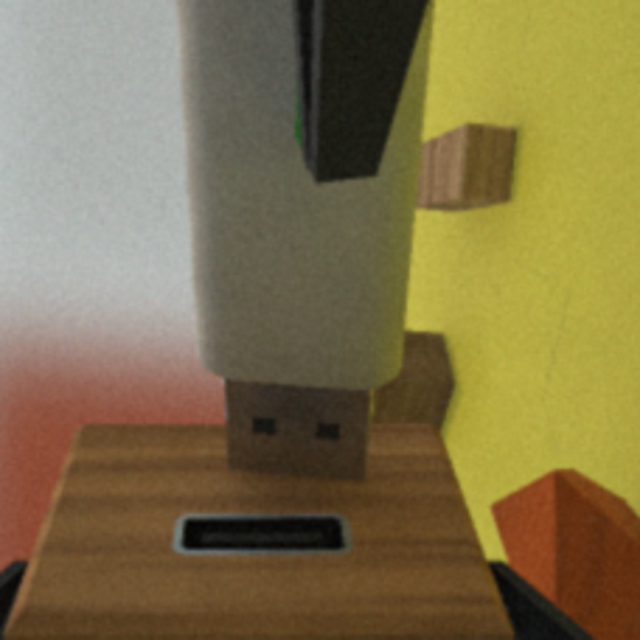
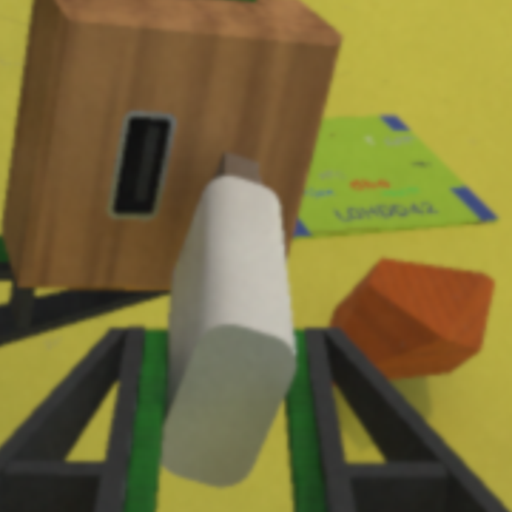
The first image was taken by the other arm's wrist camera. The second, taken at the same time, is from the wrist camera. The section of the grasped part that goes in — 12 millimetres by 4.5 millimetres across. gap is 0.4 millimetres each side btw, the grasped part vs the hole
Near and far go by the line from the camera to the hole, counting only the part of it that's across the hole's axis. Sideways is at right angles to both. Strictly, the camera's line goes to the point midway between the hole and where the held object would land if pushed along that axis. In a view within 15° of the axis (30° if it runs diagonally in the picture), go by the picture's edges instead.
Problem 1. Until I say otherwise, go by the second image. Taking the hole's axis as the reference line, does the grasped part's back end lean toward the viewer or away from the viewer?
toward

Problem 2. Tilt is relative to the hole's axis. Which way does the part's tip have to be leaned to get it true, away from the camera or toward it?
Toward

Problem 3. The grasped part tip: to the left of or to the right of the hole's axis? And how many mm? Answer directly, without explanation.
6 mm right

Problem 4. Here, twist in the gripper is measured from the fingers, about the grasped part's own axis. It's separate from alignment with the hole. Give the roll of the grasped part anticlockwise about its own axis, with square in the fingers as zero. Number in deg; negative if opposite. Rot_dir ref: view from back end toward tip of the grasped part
-20

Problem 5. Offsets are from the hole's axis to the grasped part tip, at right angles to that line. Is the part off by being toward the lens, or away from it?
Away from the lens, 9 mm.

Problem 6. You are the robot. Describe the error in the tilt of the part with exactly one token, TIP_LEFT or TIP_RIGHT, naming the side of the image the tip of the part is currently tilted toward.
TIP_RIGHT

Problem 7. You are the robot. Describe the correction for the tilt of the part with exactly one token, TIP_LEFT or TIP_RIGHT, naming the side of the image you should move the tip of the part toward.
TIP_LEFT

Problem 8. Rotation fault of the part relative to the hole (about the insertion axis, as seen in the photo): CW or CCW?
CW

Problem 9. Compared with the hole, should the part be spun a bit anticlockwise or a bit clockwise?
anticlockwise

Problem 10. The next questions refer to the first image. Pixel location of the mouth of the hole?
(262, 533)

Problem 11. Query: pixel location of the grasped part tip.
(298, 459)

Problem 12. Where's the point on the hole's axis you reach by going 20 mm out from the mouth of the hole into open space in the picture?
(263, 291)

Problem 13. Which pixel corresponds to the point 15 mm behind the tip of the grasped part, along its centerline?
(300, 322)

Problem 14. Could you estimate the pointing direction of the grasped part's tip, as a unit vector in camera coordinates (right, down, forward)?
[0.01, 0.75, 0.66]

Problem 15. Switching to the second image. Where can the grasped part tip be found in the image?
(224, 199)

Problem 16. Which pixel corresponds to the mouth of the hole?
(141, 166)

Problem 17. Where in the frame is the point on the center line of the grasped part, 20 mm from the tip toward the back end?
(225, 275)

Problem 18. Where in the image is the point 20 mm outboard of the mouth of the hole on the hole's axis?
(188, 249)

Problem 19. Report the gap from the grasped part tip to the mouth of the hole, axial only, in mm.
1

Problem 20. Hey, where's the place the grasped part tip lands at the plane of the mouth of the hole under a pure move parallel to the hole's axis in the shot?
(221, 195)

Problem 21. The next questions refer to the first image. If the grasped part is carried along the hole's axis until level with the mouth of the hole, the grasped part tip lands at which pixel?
(298, 472)
